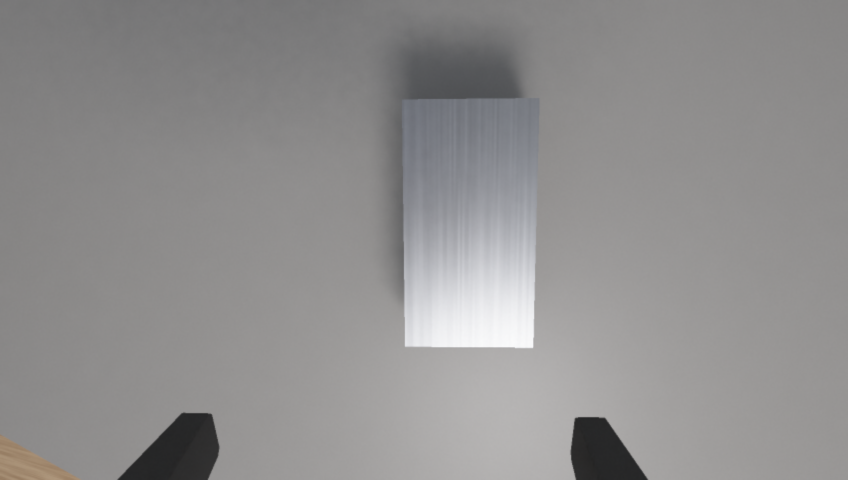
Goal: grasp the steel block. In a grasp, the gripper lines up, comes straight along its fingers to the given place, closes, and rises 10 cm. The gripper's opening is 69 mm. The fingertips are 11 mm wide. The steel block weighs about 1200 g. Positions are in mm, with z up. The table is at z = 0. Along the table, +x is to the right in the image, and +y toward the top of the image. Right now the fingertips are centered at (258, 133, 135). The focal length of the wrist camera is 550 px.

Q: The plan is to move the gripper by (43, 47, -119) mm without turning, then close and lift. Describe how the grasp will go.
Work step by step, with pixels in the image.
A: Open fingertips: (441, 166) and (619, 165)
Their height above the table: 16 mm
Way in: a finger hits the steel block at (439, 194).
Answer: A finger hits the steel block on the way in.
